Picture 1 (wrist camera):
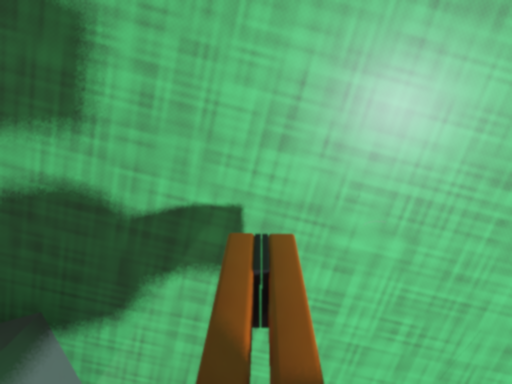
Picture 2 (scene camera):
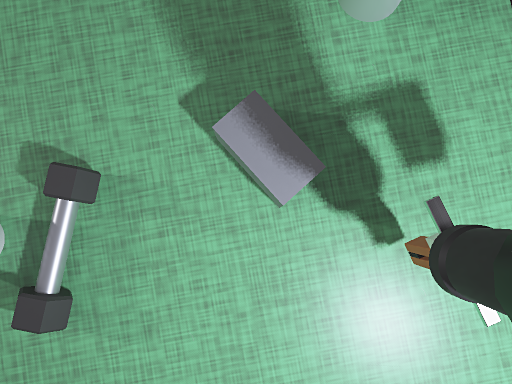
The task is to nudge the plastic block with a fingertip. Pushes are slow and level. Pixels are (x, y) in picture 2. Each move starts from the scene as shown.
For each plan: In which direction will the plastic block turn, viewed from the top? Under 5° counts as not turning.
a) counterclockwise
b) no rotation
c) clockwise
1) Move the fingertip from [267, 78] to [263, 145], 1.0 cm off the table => a
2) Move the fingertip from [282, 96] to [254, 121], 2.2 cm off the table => a
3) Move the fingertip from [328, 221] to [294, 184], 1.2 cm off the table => b
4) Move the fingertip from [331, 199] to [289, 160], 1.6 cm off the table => a
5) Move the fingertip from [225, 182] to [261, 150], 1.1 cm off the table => c
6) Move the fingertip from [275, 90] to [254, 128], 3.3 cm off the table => a
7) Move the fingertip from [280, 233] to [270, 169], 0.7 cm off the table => a
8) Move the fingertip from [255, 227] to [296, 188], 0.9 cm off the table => a
